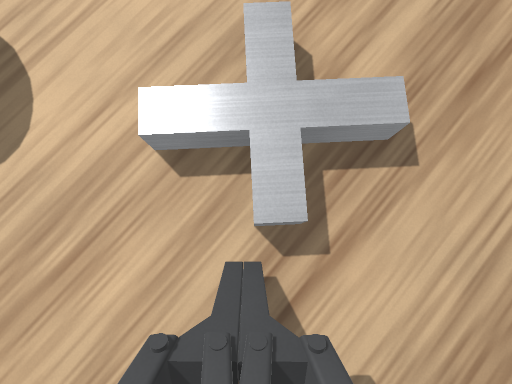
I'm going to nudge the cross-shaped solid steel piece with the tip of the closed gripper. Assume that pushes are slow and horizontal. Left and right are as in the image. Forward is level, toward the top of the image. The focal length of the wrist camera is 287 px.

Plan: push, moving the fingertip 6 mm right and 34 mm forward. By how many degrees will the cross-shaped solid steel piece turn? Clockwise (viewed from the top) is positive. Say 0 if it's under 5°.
0

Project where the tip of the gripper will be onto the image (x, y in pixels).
[260, 184]

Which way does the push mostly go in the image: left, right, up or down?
up

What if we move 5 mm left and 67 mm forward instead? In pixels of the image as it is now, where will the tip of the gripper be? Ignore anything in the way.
[231, 106]

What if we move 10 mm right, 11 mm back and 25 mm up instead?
[274, 325]
